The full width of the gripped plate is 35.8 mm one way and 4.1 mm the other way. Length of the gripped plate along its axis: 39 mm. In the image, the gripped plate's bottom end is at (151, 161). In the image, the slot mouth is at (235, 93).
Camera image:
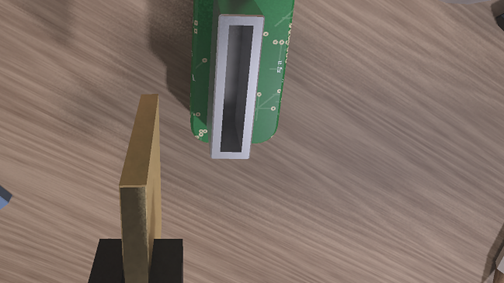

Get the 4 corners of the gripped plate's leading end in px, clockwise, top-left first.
(141, 93), (158, 93), (161, 223), (145, 223)

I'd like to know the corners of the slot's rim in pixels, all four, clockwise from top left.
(229, 25), (253, 25), (241, 152), (220, 152)

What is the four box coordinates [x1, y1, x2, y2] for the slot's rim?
[220, 25, 253, 152]

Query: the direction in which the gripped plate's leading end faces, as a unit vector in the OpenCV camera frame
[-0.04, -0.27, 0.96]

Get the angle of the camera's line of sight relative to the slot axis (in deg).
29.0

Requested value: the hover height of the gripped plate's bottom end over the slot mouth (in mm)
12

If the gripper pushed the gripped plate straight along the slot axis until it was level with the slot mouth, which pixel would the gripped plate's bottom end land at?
(154, 134)

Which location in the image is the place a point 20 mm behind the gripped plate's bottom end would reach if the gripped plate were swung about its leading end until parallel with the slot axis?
(146, 222)

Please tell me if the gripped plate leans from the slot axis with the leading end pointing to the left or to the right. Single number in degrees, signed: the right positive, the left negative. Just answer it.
-0.6

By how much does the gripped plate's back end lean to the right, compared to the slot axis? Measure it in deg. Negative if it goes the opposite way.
0.6

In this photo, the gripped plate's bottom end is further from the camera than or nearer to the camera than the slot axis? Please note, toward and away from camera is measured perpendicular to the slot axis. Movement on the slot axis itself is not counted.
Further

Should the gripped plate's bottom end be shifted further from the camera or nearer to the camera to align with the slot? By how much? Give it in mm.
11 mm nearer

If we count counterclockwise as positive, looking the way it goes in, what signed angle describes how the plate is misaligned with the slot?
1.8°

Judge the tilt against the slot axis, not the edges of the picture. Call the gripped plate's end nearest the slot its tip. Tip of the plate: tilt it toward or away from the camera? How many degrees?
Toward, 7.9°

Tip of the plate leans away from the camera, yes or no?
Yes

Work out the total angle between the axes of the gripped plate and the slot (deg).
7.9
